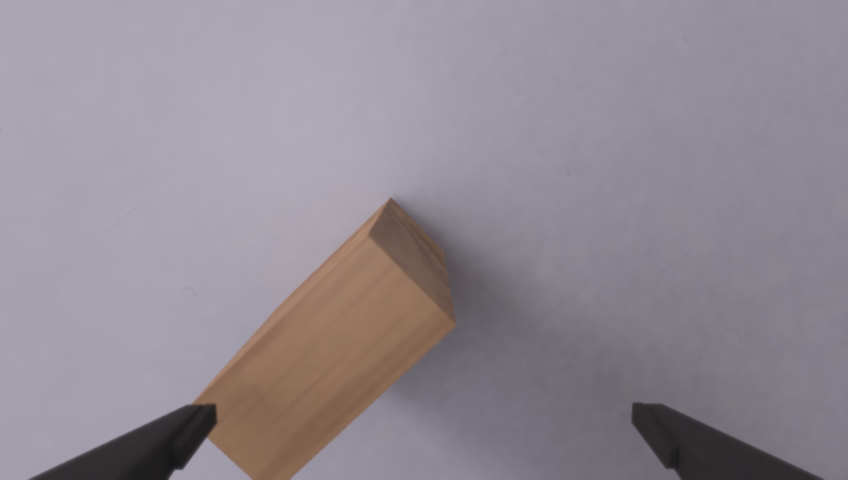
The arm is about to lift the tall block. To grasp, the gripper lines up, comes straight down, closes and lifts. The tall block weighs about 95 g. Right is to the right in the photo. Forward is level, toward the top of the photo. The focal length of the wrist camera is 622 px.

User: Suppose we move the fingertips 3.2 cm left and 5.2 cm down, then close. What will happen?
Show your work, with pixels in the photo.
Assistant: Open fingertips: (162, 331) and (452, 330)
Their height above the table: 6.3 cm
Way in: clear.
The fingers overlap it by 3.3 cm from their tips.
Width at the pads: 4.6 cm
Once gripped, the pads press on it about 25° from head-on.
Weight: about 95 g
Center of mass: (344, 312), 0.2 cm horizontally from the middle of where it's gripped
The pads can hold that.
Answer: It's held firmly, and lifts cleanly.
